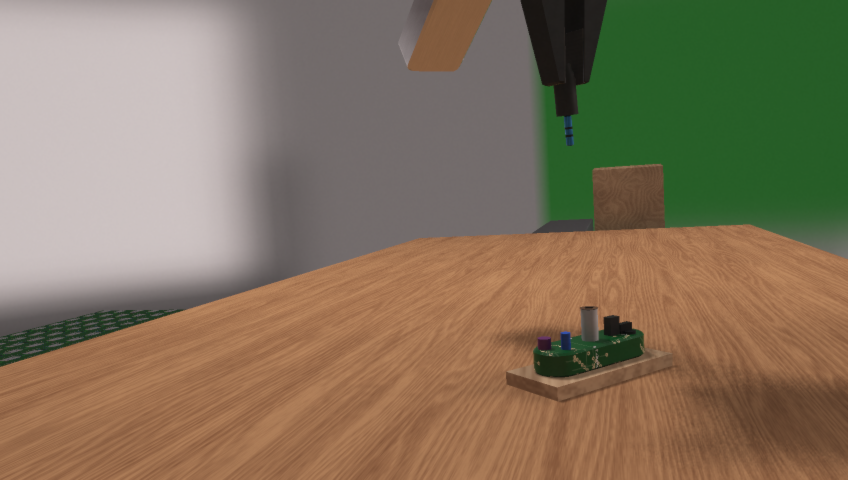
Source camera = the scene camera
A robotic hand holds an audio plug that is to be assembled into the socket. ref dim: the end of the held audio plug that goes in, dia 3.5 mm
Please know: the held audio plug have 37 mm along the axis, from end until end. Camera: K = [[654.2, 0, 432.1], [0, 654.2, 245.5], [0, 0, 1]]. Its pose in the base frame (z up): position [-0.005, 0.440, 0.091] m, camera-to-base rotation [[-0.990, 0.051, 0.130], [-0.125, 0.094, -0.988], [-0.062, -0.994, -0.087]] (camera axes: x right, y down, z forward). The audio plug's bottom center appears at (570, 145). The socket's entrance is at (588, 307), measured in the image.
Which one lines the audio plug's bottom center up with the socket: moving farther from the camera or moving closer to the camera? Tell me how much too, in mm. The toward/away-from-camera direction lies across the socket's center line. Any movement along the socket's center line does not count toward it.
Unclear from this view: probably between 11.0 mm closer and 0.0 mm. I'd look again from closer, or from another side.
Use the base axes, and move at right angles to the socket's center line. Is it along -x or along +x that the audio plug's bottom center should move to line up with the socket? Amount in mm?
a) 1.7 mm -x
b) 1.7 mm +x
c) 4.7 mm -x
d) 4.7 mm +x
c
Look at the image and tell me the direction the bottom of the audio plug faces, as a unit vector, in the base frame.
[-0.06, -0.11, -0.99]
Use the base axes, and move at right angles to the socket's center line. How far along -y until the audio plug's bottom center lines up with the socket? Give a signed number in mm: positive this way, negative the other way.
-6.6
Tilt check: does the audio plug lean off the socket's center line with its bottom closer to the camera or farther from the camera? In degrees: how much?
7 degrees farther
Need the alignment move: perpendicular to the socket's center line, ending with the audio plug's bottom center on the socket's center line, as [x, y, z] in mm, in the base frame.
[-4.7, 6.6, 0.0]
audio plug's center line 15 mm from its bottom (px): (567, 113)
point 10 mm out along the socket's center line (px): (588, 286)
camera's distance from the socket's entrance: 31.3 cm
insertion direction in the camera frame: [0.06, 0.99, 0.09]
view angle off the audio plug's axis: 86 degrees
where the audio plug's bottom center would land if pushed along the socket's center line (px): (577, 305)
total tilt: 7 degrees
